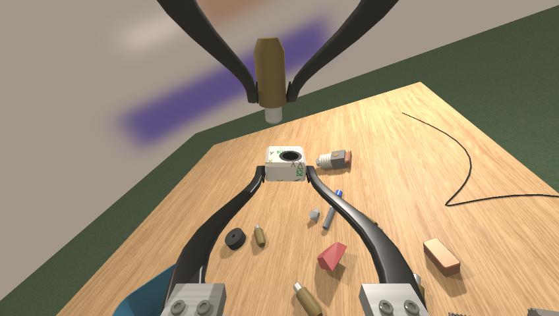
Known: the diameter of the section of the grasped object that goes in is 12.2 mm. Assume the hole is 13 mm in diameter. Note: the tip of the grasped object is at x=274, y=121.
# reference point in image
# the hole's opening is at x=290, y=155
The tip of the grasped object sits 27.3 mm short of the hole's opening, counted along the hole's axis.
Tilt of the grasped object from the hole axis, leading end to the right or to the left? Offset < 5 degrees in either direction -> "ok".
ok
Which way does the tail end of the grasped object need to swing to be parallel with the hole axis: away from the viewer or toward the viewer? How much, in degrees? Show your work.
If it were straight, the grasped object would be seen about 71° from end-on
It's seen about 66° from end-on
Its tail end leans 71 - 66 = 5° toward the viewer, so its leading end points away from the viewer
So: away, 5 degrees
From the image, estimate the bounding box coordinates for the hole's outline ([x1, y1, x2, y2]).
[282, 152, 298, 160]
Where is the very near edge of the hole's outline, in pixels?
x=290, y=160
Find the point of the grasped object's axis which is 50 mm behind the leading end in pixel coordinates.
x=268, y=44
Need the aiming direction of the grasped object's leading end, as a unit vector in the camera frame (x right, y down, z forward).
[0.05, 0.82, 0.57]
